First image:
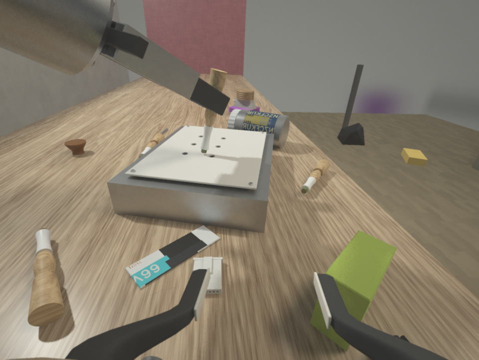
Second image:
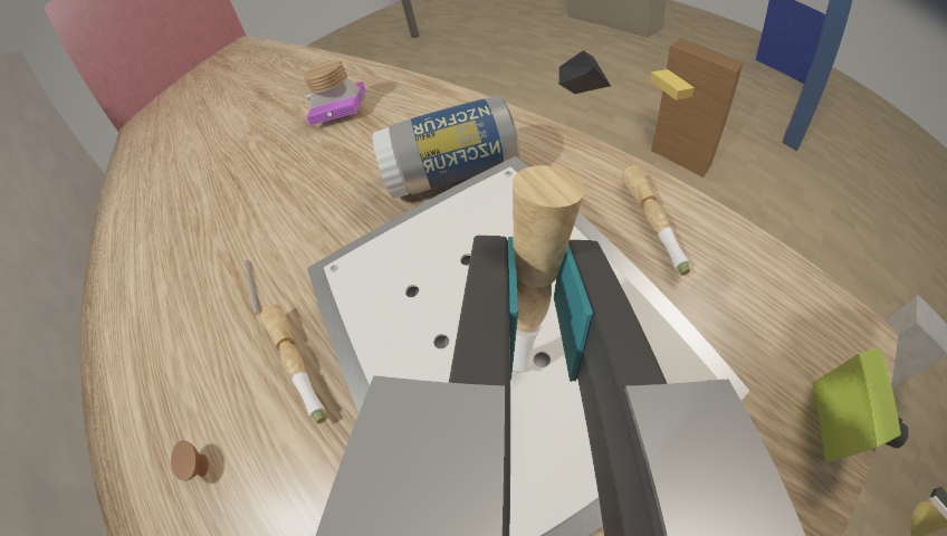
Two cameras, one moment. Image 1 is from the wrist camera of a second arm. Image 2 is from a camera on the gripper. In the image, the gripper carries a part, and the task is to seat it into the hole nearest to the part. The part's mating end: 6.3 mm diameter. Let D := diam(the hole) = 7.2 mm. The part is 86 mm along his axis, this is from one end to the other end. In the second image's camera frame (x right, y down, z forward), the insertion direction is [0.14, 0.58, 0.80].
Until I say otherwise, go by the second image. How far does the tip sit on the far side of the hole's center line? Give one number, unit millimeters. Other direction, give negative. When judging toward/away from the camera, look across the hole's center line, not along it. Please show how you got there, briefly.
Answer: The second image: tip at (518, 365), hole at (541, 359)
The first image: tip at (203, 152), hole at (211, 156)
Let g be the gap along the axis, d the offset away from the second image's camera, and s the offset to the right in the second image
s ≈ -9.8 mm
In the second image it looks -2.9 mm out along the axis: 0.33 g + 0.94 d + 0.09 s = -2.9
In the first image it looks 4.5 mm out along the axis: 0.92 g + 0.27 d - 0.28 s = 4.5
Solving: g = 2.8 mm, d = -3.1 mm
Answer: -3.1

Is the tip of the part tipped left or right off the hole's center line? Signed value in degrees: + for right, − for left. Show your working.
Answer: Tip at (518, 365)
50 mm back along its center line: (532, 287)
If it were straight, that would be at (510, 309)
The difference has a component of 23.8 px right
At about 3.47 px/mm, that's 23.8 / 3.47 = 6.9 mm
Its rear end leans asin(6.9 / 50) = 8° that way, so its tip points left
Answer: -8

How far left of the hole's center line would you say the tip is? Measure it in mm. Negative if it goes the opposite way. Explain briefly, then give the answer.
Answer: Tip at (518, 365), hole at (541, 359)
Gap along the axis ≈ 2.8 mm
Pushed straight in, it lands at (518, 367)
Its miss has a component of 23.7 px left
Scale that way ≈ 2.43 px/mm
Offset = 23.7 / 2.43 = 9.8 mm
Answer: 9.8

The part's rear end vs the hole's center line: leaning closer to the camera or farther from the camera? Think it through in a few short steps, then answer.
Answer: Tip at (518, 365)
50 mm back along its center line: (532, 287)
If it were straight, that would be at (510, 309)
The difference has a component of 22.6 px farther from the camera
At about 3.03 px/mm, that's 22.6 / 3.03 = 7.5 mm
Its rear end leans asin(7.5 / 50) = 9° that way, so its tip points closer to the camera
Answer: Farther

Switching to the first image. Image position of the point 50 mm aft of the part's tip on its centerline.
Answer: (212, 107)

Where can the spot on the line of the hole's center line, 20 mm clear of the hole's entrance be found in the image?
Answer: (211, 138)

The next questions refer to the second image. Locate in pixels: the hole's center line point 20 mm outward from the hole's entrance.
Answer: (542, 341)

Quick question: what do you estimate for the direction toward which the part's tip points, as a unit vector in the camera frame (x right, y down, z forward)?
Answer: [0.00, 0.70, 0.72]

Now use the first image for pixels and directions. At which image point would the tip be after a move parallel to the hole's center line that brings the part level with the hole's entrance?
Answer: (203, 154)

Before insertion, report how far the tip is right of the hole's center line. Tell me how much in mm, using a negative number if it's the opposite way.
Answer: -8.9

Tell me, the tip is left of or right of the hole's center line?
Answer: Left
